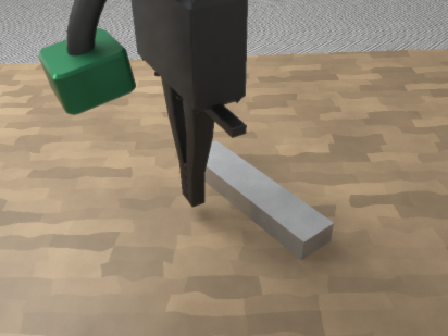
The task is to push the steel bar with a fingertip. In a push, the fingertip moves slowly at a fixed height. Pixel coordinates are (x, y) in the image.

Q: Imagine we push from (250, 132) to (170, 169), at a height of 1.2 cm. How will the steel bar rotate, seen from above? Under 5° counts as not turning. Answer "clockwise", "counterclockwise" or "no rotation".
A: counterclockwise
